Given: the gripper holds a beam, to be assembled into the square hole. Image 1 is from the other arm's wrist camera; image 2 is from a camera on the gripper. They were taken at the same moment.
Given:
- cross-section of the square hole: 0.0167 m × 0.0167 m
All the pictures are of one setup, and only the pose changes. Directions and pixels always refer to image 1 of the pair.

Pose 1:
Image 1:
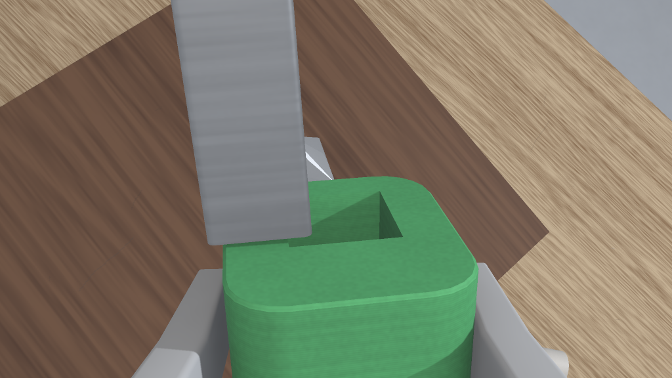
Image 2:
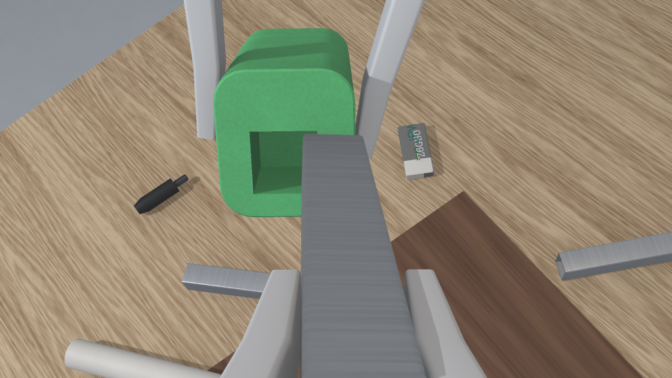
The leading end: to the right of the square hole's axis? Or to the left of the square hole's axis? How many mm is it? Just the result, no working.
Left, 11.9 mm

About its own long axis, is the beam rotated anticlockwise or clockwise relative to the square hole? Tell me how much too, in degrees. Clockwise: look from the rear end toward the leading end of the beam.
Clockwise, 3 degrees

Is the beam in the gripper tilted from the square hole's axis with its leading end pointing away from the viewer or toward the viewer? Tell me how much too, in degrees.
0 degrees

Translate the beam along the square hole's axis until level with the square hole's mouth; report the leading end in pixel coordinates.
(261, 223)

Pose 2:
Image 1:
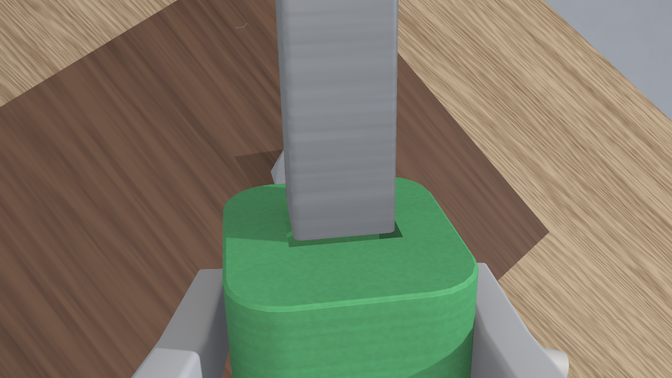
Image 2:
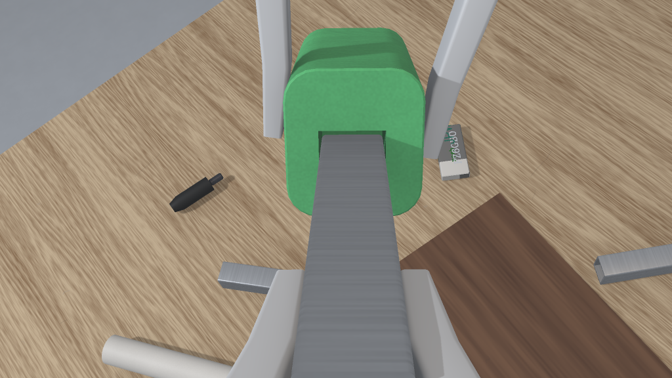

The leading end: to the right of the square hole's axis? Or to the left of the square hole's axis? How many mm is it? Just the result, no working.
0.0 mm

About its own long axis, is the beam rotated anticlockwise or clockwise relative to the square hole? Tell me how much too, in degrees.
0 degrees

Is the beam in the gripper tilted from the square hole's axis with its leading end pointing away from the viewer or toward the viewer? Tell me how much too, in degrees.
0 degrees

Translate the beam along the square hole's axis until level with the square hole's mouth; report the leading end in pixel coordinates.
(338, 216)

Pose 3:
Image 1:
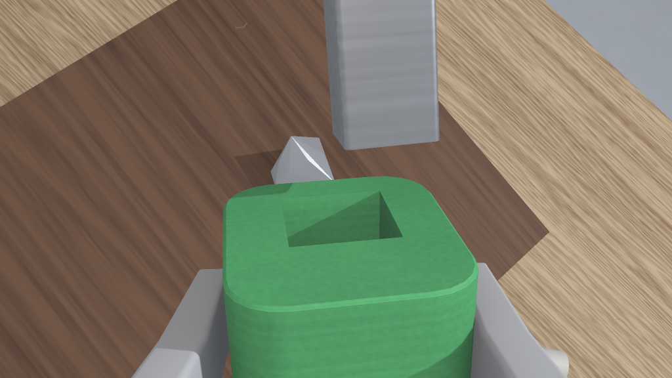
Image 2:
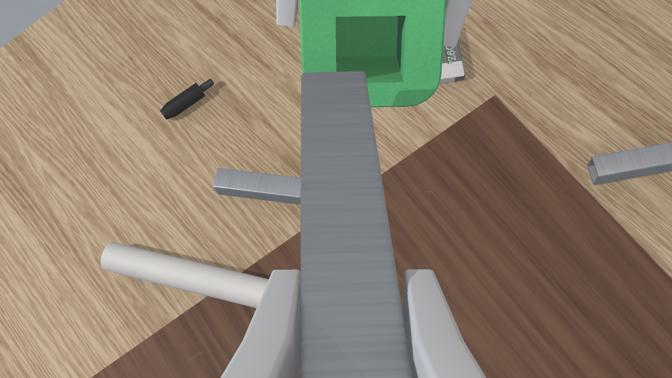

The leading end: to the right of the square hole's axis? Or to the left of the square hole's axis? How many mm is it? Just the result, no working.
Right, 7.3 mm

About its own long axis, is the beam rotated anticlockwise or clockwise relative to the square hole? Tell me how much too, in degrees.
0 degrees

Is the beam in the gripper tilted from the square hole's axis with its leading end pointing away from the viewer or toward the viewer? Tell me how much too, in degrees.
Toward, 7 degrees

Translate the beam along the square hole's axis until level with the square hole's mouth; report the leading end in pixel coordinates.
(383, 189)
